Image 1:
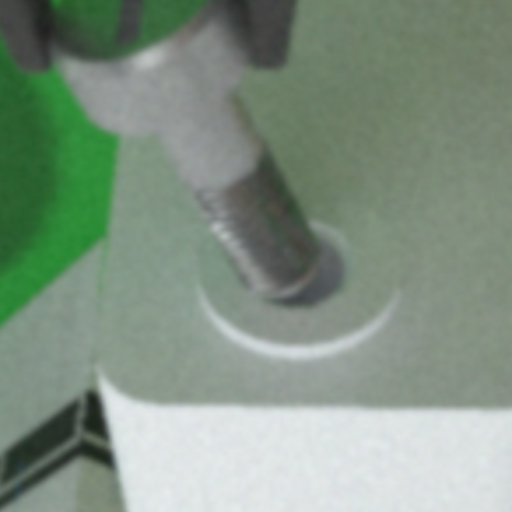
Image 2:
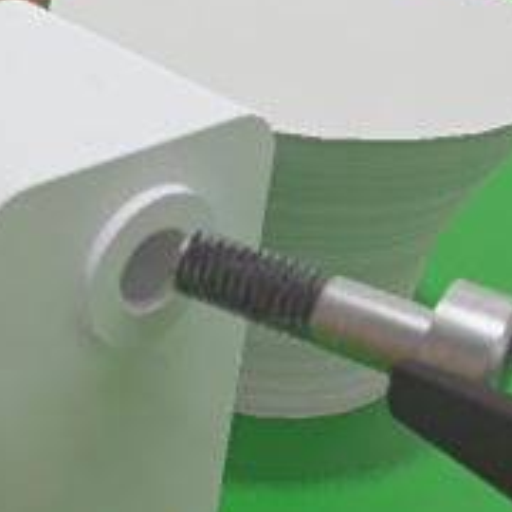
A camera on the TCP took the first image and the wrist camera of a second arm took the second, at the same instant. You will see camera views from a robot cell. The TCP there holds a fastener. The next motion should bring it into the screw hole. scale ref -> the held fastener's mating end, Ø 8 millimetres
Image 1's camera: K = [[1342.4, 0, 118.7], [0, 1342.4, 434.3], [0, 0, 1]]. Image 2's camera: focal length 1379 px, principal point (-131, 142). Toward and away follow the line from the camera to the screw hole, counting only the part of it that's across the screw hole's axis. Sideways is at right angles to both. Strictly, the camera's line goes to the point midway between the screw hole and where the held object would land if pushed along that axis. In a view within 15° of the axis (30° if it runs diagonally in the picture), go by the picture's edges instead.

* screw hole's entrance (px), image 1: (298, 263)
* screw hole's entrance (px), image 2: (154, 271)
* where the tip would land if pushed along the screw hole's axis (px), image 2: (167, 246)
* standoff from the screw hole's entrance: 3.0 mm
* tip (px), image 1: (281, 265)
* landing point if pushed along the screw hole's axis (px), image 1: (281, 285)
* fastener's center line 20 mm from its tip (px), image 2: (367, 326)
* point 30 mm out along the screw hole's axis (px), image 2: (377, 415)
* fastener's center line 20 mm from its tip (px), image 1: (200, 117)
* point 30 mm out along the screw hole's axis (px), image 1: (299, 17)
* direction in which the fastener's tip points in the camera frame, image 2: [-0.79, -0.30, 0.54]
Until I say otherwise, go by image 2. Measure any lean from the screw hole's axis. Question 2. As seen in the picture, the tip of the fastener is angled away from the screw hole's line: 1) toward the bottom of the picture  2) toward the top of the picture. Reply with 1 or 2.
1
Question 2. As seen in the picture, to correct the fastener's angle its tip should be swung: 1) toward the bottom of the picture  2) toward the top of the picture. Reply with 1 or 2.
2
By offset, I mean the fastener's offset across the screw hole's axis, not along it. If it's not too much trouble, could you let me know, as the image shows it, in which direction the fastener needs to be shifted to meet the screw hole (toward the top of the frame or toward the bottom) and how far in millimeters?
Toward the bottom of the frame, 3.0 mm
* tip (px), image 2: (187, 259)
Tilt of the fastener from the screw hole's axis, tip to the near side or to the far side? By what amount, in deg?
near side, 15°
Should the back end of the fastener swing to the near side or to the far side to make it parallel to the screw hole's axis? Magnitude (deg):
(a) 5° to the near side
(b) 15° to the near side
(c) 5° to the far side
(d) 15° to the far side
b
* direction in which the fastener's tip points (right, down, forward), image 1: [0.42, 0.51, 0.75]
